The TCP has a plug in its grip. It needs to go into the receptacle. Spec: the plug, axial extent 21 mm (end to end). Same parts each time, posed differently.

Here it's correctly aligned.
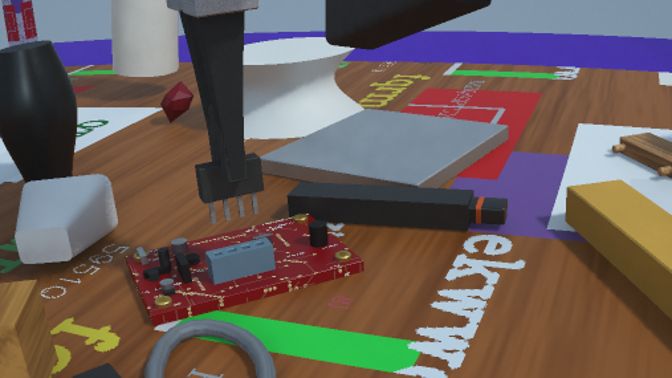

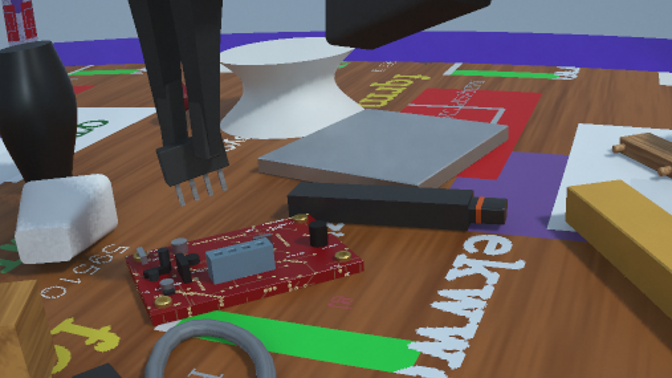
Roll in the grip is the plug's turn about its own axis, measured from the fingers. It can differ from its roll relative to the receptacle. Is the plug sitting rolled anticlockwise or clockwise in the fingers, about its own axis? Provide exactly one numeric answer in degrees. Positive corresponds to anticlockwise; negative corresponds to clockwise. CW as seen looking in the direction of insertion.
-27.0
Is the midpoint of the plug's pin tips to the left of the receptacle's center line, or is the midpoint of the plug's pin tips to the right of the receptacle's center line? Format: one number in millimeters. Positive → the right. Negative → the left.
-9
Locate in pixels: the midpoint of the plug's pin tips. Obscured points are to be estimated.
(204, 197)
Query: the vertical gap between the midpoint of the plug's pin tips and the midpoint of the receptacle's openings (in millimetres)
21 mm

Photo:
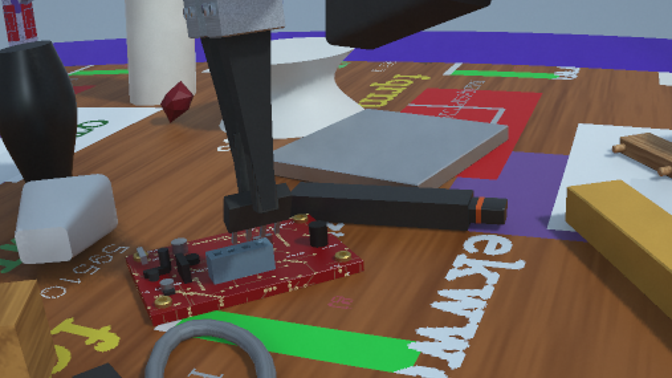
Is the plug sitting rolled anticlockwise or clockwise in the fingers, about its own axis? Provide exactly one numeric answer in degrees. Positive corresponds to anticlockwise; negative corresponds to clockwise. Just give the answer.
0.0
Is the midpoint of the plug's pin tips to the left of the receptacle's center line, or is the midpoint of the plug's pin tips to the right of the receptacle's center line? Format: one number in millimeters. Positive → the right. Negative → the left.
+6
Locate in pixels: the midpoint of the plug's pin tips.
(255, 237)
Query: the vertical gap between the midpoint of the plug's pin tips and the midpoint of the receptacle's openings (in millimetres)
5 mm

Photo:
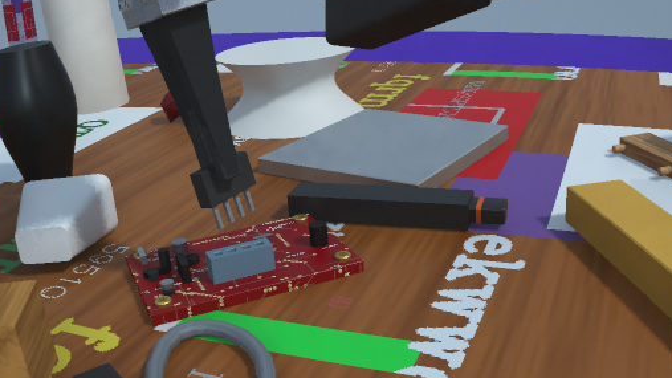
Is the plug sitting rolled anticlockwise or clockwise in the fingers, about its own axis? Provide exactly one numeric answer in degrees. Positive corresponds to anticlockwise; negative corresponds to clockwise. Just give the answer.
+19.9
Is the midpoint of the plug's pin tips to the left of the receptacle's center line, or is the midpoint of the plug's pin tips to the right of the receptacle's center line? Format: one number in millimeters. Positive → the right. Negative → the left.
+1
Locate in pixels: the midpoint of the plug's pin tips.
(237, 219)
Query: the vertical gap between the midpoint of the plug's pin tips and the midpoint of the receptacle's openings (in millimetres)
12 mm

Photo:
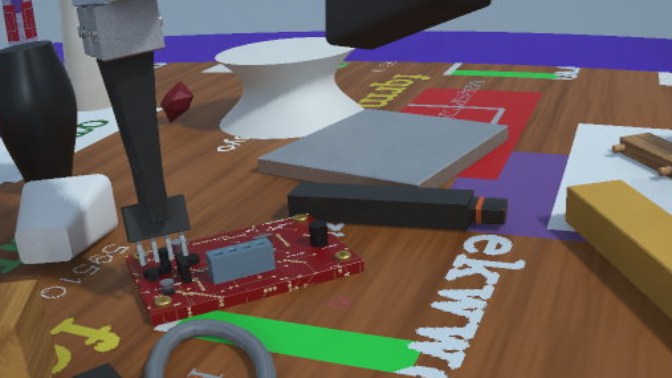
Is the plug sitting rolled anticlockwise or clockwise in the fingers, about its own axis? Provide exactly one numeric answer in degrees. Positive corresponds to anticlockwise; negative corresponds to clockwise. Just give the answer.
0.0
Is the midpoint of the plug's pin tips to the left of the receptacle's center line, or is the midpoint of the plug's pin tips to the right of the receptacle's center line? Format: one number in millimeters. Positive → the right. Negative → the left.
-26
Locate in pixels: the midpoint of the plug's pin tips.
(164, 260)
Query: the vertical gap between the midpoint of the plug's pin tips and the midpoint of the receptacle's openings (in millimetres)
2 mm

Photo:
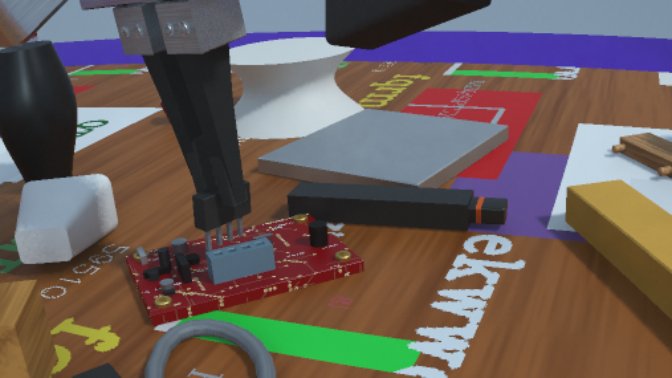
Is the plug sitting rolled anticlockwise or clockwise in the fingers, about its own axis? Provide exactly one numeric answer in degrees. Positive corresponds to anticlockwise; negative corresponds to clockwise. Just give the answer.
+0.3
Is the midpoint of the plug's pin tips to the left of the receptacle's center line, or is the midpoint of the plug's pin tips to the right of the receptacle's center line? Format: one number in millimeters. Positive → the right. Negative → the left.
-5
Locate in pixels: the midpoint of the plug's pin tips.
(225, 242)
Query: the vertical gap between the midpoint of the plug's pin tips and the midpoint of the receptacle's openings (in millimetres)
0 mm

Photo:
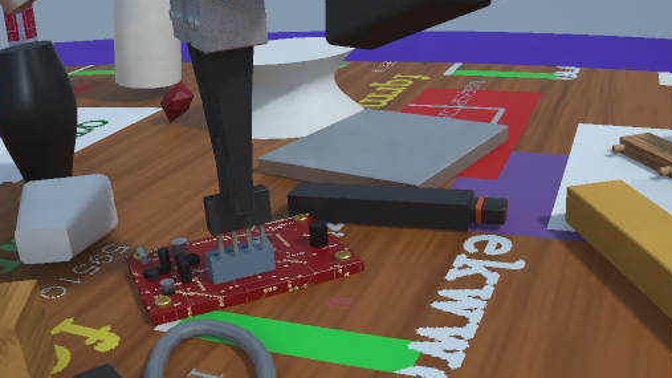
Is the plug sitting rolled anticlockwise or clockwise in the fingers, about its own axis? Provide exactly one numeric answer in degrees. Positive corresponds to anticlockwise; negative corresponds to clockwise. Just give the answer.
0.0
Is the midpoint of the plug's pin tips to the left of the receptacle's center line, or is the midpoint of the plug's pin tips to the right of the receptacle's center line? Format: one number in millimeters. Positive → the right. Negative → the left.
+1
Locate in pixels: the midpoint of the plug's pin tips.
(242, 249)
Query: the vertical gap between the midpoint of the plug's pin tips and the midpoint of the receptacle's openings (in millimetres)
2 mm

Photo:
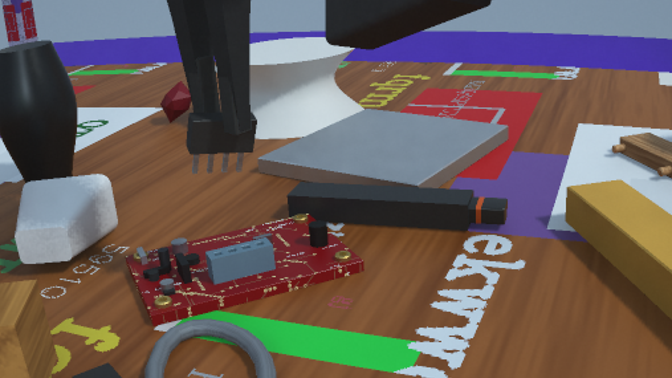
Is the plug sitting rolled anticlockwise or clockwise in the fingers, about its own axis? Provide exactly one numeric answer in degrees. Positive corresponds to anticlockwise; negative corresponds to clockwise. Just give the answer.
-24.6
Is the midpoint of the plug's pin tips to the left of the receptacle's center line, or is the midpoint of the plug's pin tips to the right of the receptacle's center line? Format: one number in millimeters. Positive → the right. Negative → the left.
-4
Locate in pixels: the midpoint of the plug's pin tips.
(216, 171)
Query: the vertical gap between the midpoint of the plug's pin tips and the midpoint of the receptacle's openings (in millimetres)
29 mm
